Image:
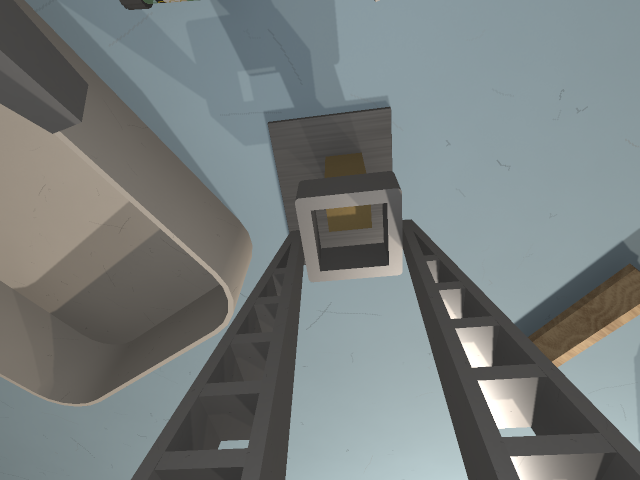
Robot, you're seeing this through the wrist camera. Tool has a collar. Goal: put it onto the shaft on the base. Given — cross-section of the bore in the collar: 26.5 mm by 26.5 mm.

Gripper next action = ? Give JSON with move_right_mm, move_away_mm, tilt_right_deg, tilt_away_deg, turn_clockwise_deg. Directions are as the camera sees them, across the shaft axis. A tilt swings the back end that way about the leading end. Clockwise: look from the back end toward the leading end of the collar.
{"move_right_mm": -0.1, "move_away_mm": -3.1, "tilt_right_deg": 0, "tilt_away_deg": 0, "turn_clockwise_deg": 0}
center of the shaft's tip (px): [348, 210]
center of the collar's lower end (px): [349, 217]
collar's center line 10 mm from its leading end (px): [350, 230]
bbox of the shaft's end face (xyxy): [323, 188, 372, 231]
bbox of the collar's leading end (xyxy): [297, 170, 396, 258]
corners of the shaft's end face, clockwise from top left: [323, 192], [369, 188], [372, 227], [329, 231]
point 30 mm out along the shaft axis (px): [352, 252]
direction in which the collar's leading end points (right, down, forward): [0.03, -0.52, 0.85]
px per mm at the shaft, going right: 2.5
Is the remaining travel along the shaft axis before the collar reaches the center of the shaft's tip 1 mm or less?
yes
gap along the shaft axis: 0.3 mm
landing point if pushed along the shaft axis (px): [349, 217]
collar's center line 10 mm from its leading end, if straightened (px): [350, 230]
